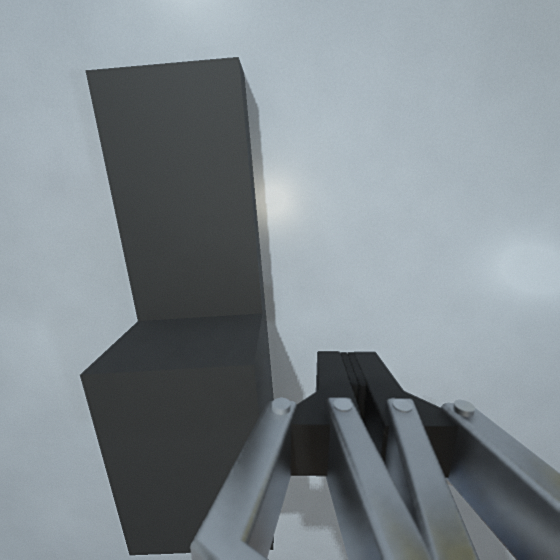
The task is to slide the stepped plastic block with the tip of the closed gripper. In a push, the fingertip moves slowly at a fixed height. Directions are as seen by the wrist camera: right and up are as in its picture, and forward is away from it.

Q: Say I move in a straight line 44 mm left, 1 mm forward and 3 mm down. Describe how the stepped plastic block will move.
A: It slides along with almost no turn.

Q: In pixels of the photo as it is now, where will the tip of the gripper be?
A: (221, 378)
